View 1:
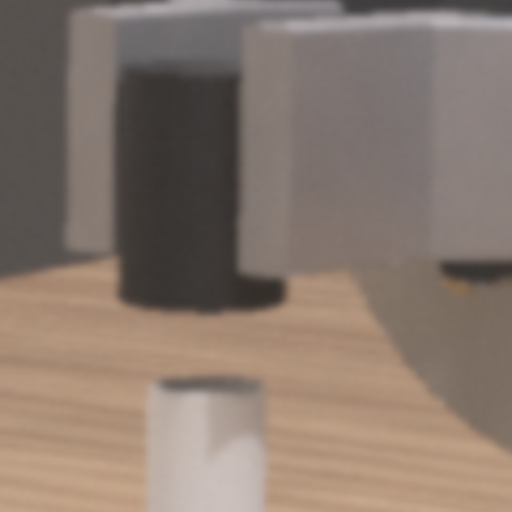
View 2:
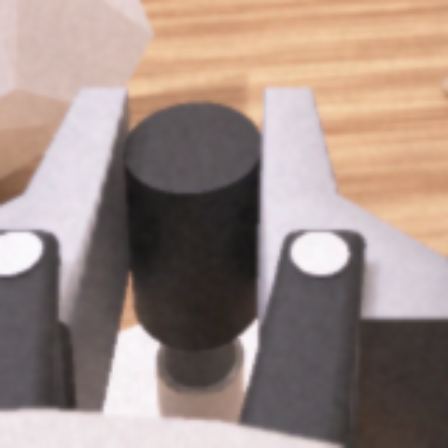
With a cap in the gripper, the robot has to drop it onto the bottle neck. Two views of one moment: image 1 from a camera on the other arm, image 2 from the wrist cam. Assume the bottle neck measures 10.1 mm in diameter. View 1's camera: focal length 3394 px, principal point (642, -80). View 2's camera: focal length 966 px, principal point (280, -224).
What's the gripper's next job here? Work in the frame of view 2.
Move the cap 1 mm toward the camera. Then slide it straight on.
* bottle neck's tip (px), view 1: (207, 384)
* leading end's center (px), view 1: (202, 301)
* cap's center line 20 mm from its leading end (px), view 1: (208, 69)
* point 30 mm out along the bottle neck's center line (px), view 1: (213, 36)
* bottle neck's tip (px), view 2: (200, 355)
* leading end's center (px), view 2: (199, 297)
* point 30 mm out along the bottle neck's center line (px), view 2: (193, 127)
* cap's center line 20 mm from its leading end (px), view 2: (193, 145)
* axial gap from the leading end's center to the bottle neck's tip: 7 mm
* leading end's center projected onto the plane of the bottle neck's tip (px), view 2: (200, 348)
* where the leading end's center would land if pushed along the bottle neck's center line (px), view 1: (200, 386)
